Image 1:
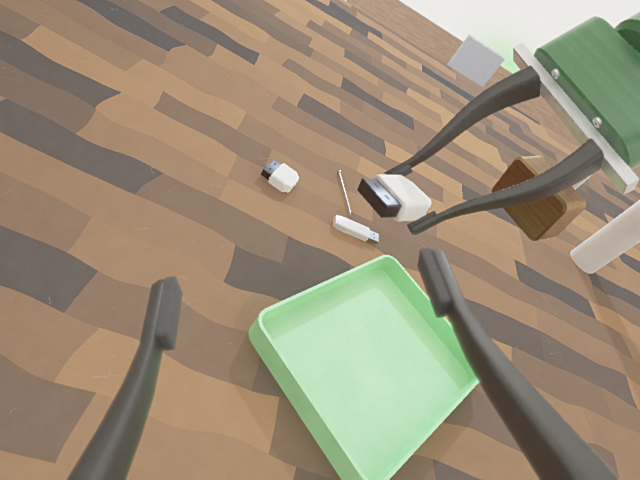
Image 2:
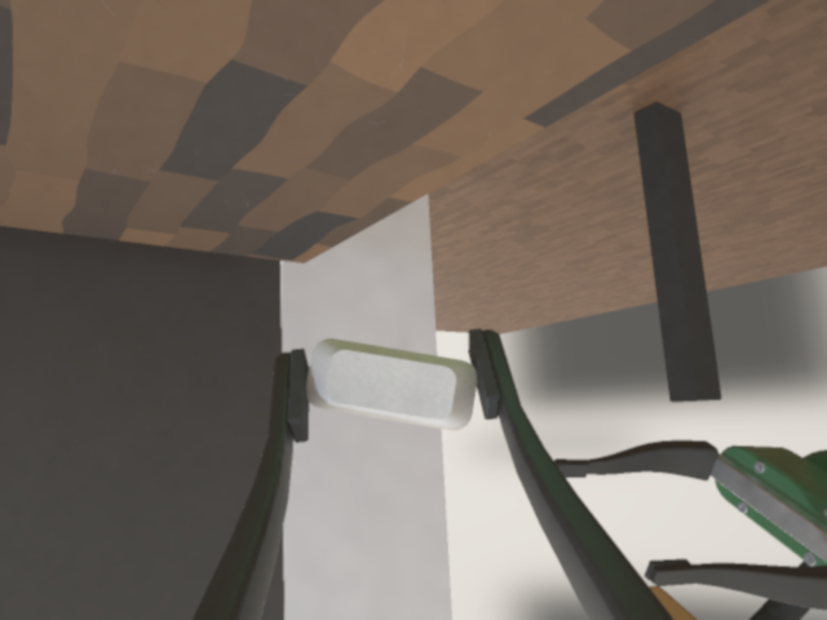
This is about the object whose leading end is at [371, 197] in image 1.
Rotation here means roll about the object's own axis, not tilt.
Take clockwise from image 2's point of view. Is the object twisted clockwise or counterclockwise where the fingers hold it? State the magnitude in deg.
clockwise, 16.0°

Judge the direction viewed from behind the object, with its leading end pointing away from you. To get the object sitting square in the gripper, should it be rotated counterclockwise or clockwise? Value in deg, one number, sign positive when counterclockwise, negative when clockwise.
16.0

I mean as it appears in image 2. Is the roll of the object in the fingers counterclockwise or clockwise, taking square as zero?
clockwise

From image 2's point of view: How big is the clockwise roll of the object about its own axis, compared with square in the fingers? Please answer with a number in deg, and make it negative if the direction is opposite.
16.0
